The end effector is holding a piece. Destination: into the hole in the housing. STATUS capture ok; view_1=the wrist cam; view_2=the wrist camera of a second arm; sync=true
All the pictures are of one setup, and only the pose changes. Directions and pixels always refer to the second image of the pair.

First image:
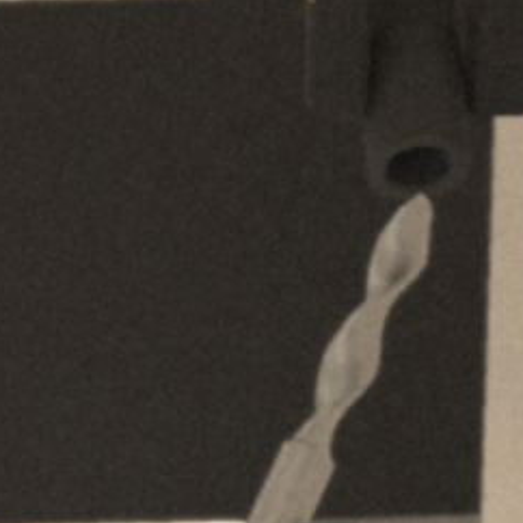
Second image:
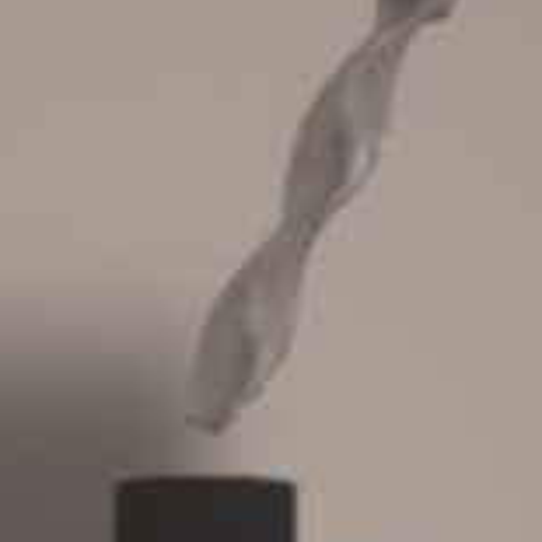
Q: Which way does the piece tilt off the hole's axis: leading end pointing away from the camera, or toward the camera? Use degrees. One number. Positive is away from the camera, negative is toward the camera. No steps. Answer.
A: -1
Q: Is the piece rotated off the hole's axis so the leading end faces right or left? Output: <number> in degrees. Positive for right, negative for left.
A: -26
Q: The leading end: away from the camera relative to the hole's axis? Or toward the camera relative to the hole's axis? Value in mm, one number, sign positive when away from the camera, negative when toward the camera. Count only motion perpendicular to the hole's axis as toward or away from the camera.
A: 2.3
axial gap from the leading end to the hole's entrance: 5.8 mm

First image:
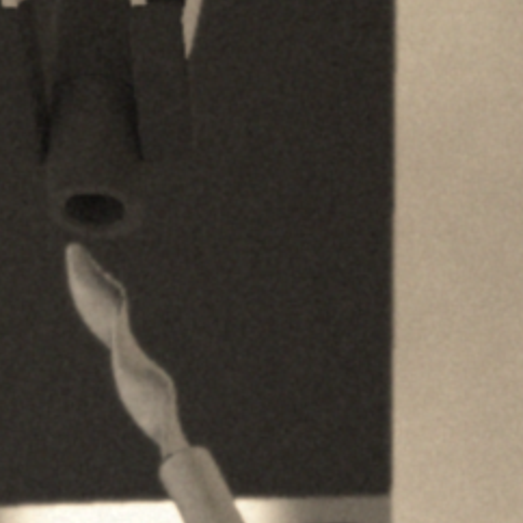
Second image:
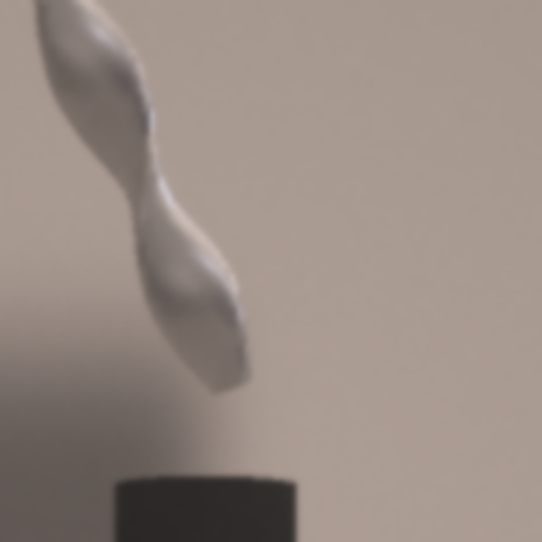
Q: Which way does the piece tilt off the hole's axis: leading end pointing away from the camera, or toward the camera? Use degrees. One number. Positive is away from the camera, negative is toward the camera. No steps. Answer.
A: 14
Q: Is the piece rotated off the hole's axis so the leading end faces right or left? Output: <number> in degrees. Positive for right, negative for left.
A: 24
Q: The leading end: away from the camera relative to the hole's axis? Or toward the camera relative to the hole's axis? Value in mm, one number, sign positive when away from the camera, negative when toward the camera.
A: 0.0
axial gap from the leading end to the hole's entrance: 9.1 mm
